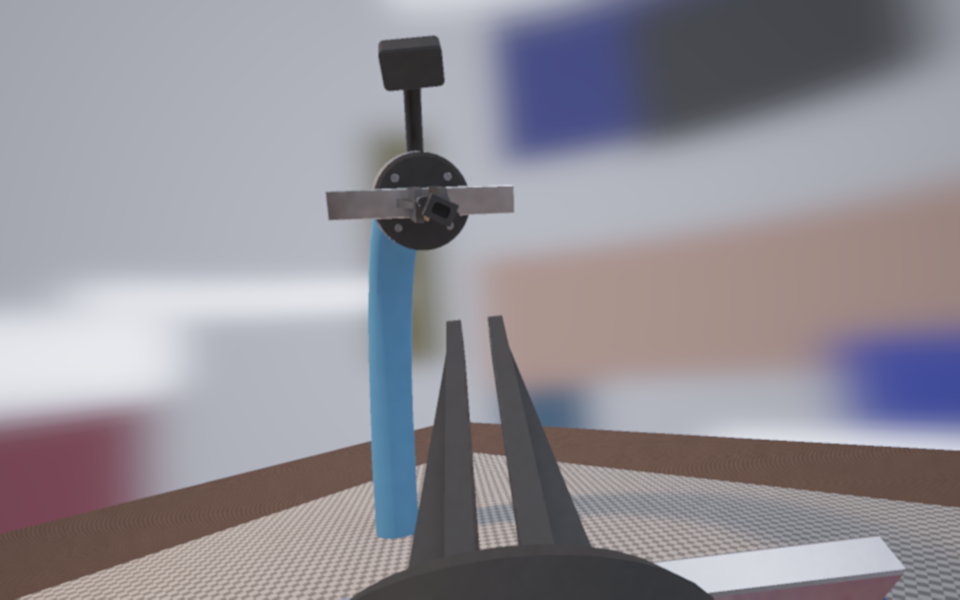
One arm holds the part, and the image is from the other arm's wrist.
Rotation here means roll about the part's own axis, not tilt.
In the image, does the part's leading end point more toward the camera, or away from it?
Toward

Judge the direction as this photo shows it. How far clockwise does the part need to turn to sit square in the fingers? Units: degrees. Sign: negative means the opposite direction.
-26

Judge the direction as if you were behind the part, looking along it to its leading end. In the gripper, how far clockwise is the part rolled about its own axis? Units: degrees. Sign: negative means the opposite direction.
-26
